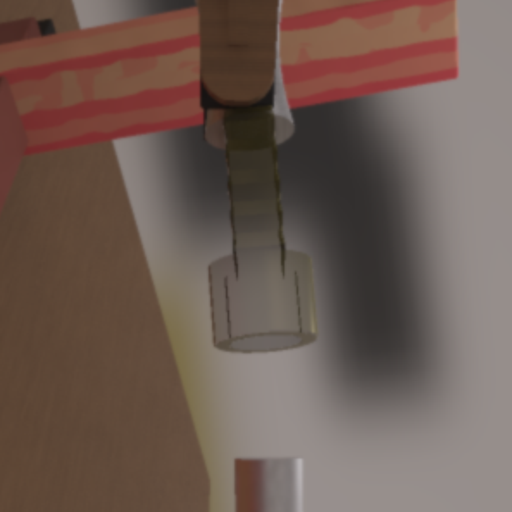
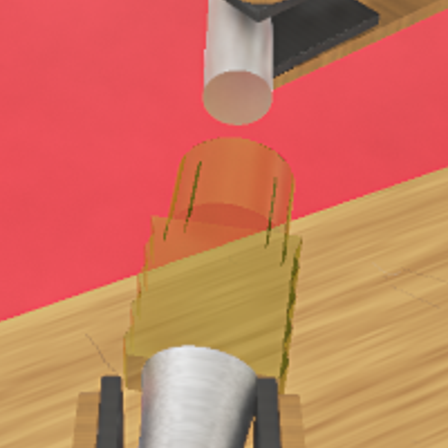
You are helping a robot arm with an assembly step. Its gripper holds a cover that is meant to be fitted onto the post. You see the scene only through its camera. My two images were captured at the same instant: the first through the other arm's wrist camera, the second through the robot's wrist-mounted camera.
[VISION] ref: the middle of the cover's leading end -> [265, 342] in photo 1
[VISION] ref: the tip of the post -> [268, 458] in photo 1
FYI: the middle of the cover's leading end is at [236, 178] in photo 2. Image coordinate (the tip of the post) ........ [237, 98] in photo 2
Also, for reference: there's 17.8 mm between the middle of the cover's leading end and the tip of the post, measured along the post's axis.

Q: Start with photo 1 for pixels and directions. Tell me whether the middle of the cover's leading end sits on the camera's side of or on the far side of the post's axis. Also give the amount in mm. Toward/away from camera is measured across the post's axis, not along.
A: 0 mm
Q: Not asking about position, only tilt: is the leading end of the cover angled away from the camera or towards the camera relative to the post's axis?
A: Towards
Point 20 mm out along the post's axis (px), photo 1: [267, 328]
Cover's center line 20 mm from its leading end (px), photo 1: [256, 218]
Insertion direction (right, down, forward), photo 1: [0.01, 1.00, -0.04]
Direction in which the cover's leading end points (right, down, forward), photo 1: [0.07, 0.99, -0.14]
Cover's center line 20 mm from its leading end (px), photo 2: [217, 289]
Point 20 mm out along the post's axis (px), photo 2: [235, 187]
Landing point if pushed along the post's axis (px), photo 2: [238, 99]
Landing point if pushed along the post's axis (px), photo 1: [266, 458]
